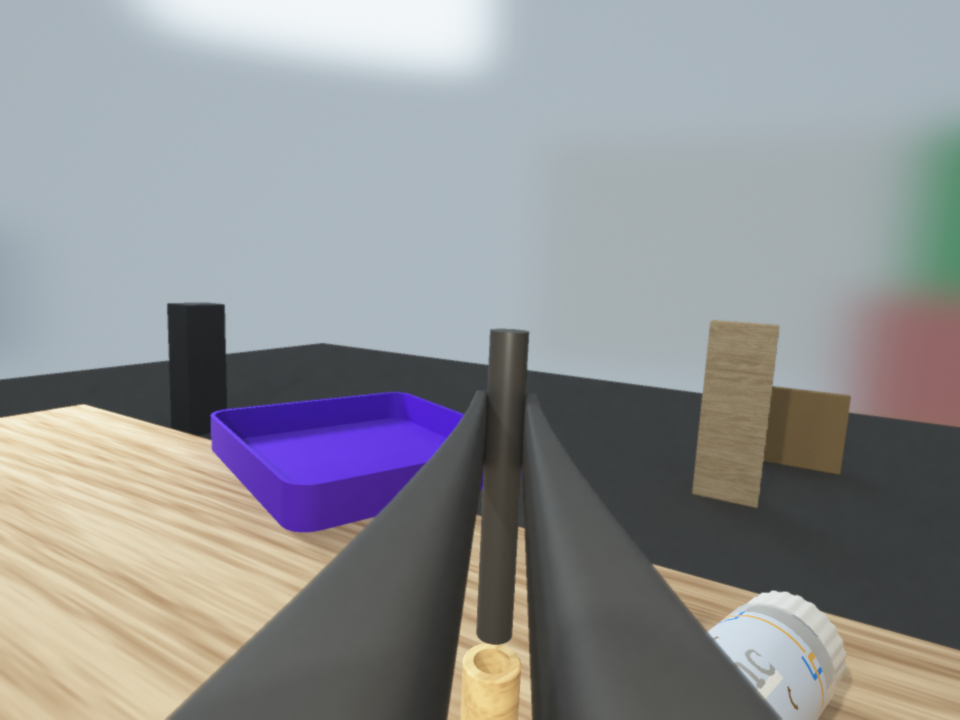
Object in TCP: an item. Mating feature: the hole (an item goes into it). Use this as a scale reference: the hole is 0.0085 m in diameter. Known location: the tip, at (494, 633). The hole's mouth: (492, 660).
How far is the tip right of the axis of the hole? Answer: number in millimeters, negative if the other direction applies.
+0.1
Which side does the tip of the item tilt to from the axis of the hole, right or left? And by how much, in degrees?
0.1° right
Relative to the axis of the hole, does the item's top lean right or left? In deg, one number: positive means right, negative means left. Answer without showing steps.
-0.1
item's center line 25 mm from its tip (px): (499, 526)
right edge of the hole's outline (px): (511, 662)
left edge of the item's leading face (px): (476, 631)
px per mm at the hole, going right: 4.5
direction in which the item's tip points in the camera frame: [-0.04, 0.99, 0.14]
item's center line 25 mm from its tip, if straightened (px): (499, 526)
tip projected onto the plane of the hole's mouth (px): (492, 661)
